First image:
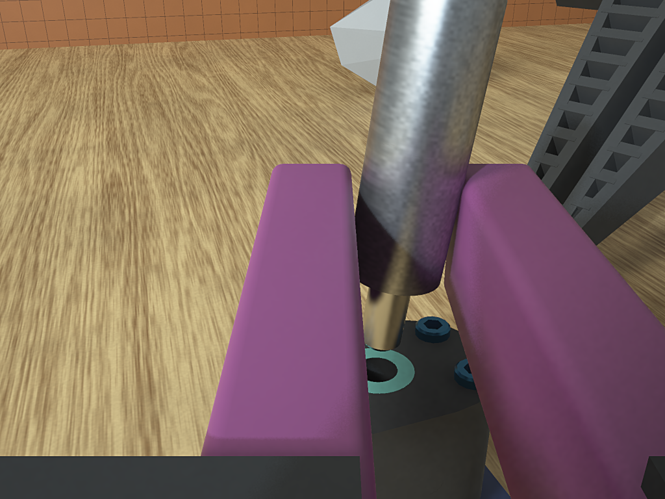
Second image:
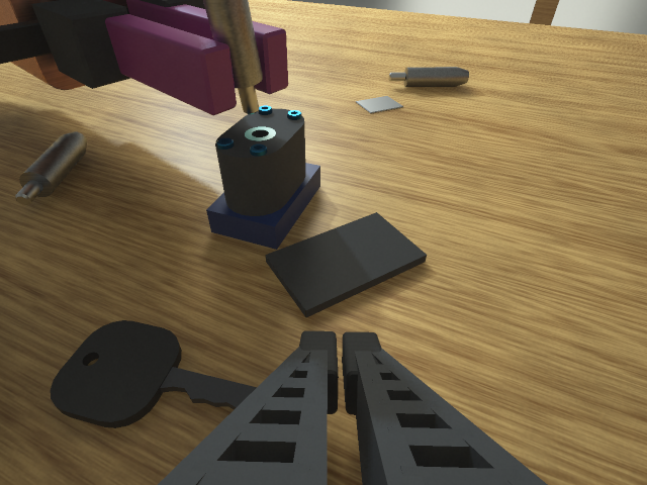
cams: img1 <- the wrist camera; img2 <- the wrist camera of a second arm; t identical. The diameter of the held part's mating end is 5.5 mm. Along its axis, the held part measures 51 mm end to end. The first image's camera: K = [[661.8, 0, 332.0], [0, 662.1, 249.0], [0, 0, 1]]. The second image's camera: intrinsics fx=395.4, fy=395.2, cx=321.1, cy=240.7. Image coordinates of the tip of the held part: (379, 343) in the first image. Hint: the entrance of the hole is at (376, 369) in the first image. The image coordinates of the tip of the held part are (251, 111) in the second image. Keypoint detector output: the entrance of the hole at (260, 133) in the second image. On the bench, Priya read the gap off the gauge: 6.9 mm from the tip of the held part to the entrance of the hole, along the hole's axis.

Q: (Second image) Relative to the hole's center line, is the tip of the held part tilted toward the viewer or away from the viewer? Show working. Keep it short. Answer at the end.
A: Tip at (251, 111)
30 mm back along its center line: (228, 13)
If it were straight, that would be at (240, 10)
The difference has a component of 1.9 px toward the viewer
At about 0.75 px/mm, that's 1.9 / 0.75 = 2.5 mm
Its rear end leans asin(2.5 / 30) = 5° that way, so its tip points away from the viewer
Answer: away

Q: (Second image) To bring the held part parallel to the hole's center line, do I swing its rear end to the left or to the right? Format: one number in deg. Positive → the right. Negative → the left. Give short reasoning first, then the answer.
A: Tip at (251, 111)
30 mm back along its center line: (228, 13)
If it were straight, that would be at (240, 10)
The difference has a component of 11.4 px to the left
At about 3.57 px/mm, that's 11.4 / 3.57 = 3.2 mm
Its rear end leans asin(3.2 / 30) = 6° that way, so its tip points to the right
Answer: 6

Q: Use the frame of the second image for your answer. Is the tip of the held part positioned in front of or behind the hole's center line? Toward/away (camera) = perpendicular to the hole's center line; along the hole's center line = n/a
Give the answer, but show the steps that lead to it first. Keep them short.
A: The second image: tip at (251, 111), hole at (260, 133)
The first image: tip at (379, 343), hole at (376, 369)
Let g be the gap along the axis, d the offset away from the second image's camera, and s the offset to the right in the second image
s ≈ -2.0 mm
In the second image it looks 7.3 mm out along the axis: 0.9 g + 0.43 d = 7.3
In the first image it looks 3.5 mm out along the axis: 0.8 g - 0.49 d + 0.34 s = 3.5
Solving: g = 6.8 mm, d = 2.6 mm
Answer: behind
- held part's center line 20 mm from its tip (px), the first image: (406, 206)
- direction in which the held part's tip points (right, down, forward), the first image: [-0.14, 0.89, 0.44]
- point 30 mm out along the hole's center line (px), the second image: (250, 38)
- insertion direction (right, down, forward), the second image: [0.00, 0.76, 0.65]
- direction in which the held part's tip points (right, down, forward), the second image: [0.09, 0.68, 0.72]
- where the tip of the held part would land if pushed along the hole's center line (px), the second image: (253, 130)
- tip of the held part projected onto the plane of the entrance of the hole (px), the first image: (377, 384)
